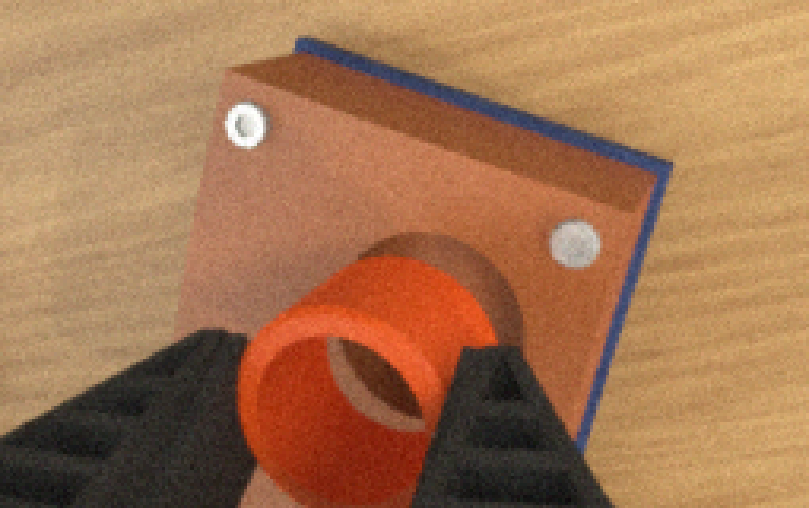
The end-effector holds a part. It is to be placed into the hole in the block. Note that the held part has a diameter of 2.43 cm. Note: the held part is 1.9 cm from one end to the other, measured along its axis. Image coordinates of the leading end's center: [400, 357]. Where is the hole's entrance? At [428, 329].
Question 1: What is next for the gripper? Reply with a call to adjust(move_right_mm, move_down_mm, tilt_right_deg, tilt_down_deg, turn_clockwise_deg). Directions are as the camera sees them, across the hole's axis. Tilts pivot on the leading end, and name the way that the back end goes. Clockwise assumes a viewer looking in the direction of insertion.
adjust(0.0, 0.3, 0, 0, 0)
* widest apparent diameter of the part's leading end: 210 px
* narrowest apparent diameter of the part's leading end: 179 px
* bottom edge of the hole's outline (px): [437, 422]
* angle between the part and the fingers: 22°
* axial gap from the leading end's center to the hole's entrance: 11 mm
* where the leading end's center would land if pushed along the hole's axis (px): [428, 327]
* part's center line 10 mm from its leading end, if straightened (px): [370, 388]
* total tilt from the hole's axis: 0°
